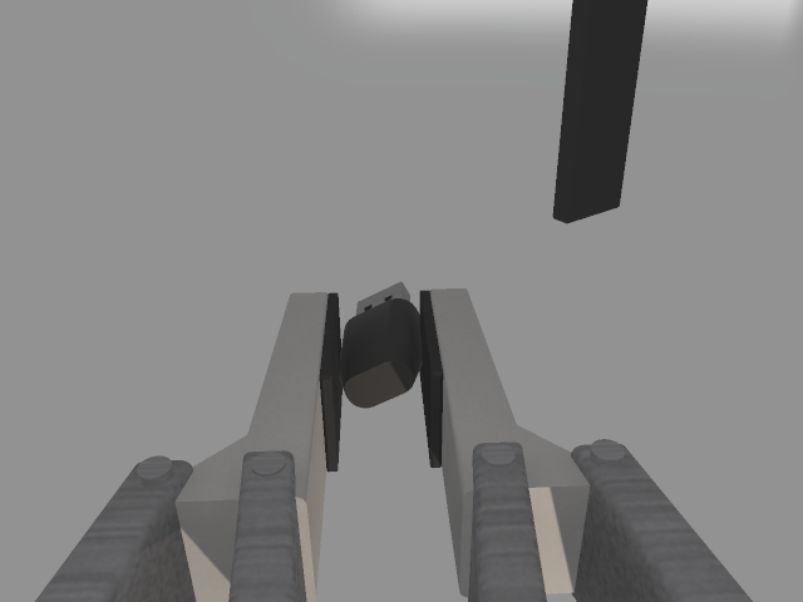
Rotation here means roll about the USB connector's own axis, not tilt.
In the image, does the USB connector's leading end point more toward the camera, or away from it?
away
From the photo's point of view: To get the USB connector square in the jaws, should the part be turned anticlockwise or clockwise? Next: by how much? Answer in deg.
28 degrees clockwise
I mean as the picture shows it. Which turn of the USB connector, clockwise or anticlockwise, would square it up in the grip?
clockwise
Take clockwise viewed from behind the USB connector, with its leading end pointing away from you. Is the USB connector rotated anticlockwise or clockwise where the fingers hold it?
anticlockwise
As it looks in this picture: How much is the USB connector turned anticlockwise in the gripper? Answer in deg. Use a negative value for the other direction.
28
